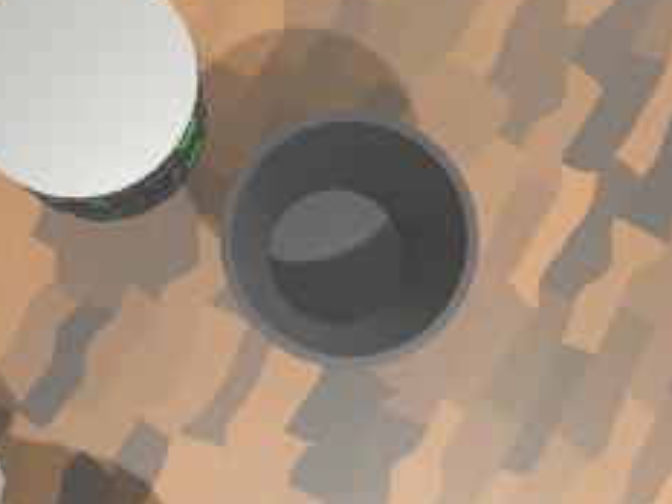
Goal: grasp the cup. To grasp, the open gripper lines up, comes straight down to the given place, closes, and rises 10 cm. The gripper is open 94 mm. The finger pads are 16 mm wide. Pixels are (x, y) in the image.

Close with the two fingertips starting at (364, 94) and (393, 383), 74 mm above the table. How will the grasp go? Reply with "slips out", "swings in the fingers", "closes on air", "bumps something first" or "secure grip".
secure grip
